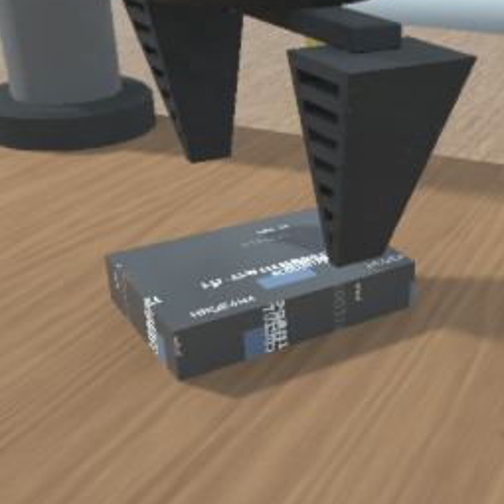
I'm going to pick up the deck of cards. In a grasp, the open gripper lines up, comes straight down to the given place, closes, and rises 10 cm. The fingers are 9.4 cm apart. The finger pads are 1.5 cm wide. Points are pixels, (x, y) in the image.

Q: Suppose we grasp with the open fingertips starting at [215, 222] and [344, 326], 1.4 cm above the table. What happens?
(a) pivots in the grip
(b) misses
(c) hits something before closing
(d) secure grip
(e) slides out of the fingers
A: d
